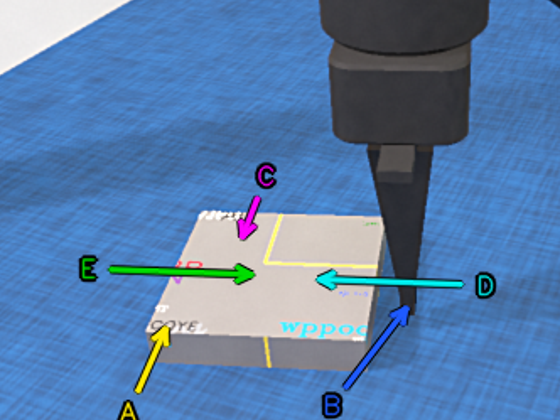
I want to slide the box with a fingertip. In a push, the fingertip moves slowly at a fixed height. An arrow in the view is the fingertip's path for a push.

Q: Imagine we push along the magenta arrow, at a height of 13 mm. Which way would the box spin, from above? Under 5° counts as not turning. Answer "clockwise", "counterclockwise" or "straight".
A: counterclockwise

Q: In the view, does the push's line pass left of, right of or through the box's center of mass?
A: Left of it

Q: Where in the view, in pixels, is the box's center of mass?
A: [276, 284]

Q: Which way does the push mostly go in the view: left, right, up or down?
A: down

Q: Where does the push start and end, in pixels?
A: From [257, 198] to [242, 236]
